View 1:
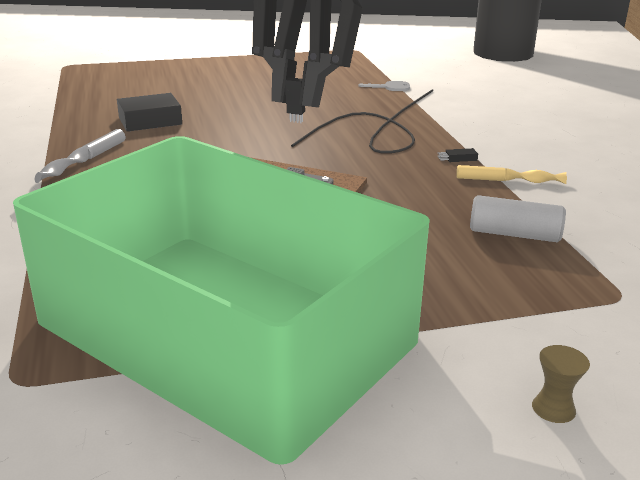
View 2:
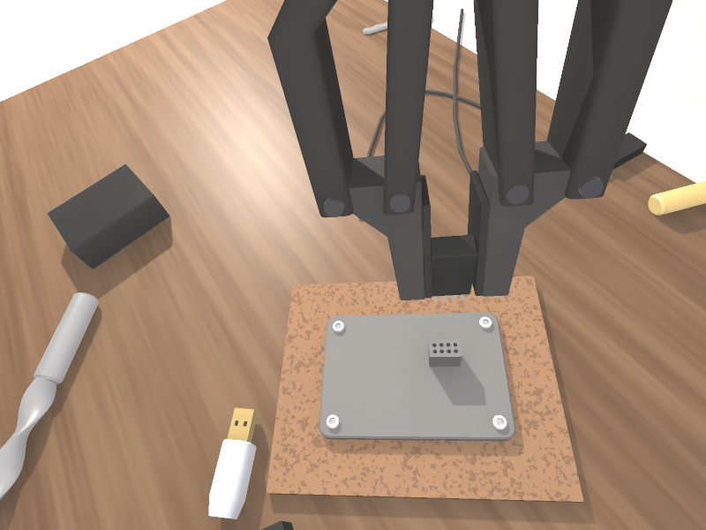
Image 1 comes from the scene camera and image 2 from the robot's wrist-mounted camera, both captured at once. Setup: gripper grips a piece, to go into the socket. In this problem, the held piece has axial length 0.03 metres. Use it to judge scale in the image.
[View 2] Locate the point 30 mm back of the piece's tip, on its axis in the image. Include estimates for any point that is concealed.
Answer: [453, 245]

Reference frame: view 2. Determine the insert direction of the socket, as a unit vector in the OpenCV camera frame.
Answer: [0.14, 0.54, 0.83]

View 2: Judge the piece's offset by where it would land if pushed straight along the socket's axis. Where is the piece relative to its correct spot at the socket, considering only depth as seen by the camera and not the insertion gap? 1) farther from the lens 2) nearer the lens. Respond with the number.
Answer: 1

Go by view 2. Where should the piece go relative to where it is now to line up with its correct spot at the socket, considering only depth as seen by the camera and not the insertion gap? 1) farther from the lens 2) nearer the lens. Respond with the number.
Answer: 2

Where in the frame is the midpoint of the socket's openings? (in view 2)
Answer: [445, 348]

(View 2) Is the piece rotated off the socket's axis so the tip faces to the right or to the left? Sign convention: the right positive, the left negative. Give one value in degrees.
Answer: 0

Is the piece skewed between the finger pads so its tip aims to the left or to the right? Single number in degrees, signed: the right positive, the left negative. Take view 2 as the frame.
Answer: 1

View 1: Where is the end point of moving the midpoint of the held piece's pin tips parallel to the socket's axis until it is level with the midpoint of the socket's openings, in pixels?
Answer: [296, 168]

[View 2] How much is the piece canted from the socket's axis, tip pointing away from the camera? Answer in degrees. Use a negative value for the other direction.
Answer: 4

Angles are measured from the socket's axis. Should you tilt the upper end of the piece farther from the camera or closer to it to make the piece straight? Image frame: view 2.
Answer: farther

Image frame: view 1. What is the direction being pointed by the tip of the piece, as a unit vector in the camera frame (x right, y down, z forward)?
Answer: [0.03, 0.84, 0.54]

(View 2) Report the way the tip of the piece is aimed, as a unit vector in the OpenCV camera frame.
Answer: [0.15, 0.48, 0.87]

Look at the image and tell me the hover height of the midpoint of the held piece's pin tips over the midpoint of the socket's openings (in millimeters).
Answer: 34.2 mm

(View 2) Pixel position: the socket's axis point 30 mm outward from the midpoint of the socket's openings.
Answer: [449, 311]

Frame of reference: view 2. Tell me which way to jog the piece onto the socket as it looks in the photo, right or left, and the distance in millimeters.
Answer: Right, 0.8 millimeters

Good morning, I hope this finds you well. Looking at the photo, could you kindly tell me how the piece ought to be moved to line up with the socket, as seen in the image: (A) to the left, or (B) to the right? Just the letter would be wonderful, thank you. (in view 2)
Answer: B

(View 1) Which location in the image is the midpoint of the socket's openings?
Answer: [294, 169]

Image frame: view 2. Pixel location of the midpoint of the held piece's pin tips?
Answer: [448, 295]

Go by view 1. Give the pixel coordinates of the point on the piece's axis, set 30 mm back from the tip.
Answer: [294, 79]

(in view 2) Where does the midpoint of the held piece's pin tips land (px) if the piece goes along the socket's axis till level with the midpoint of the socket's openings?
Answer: [443, 339]

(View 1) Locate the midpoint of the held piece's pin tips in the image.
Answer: [296, 121]

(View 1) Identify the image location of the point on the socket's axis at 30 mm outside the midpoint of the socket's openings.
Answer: [294, 129]
